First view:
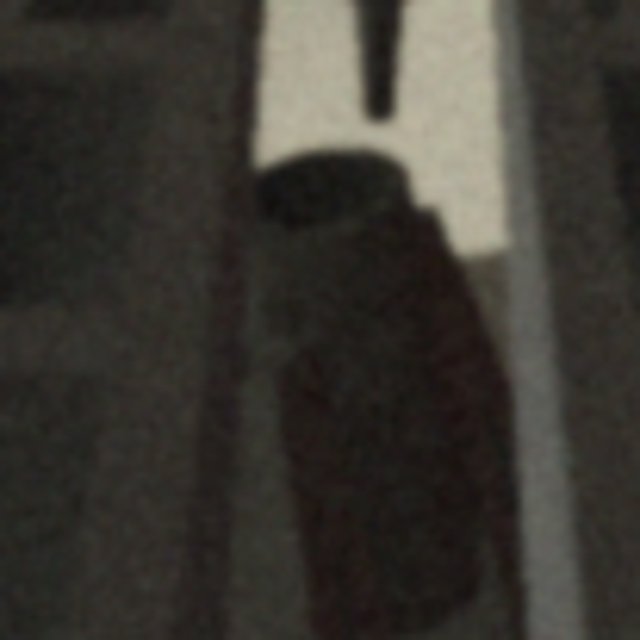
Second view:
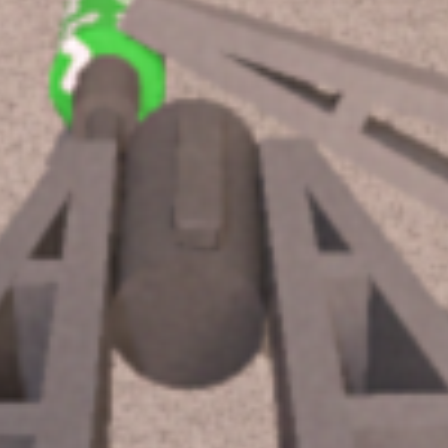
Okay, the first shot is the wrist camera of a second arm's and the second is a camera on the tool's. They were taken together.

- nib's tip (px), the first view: x=379, y=116
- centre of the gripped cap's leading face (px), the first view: x=317, y=189
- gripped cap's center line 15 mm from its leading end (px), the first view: x=357, y=397
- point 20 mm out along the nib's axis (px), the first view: x=379, y=378
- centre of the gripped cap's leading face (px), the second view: x=192, y=155
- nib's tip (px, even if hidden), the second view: x=102, y=153
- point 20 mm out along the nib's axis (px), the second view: x=96, y=224
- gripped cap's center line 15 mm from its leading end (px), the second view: x=190, y=235
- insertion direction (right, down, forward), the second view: [-0.02, -0.25, 0.97]
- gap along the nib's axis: 1.1 mm
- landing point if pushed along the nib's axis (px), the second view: x=191, y=152
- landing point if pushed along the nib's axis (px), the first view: x=317, y=174

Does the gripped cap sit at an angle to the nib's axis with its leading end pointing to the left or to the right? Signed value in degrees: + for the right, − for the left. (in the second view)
2

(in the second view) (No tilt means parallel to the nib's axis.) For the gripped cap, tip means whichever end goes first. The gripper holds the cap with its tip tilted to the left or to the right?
The tip is tilted to the right.

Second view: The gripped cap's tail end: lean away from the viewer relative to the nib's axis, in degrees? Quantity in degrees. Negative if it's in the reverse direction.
10

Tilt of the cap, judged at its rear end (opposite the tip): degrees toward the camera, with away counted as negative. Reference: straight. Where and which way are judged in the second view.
-10°

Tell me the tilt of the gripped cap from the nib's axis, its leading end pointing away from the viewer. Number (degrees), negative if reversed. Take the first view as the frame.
3
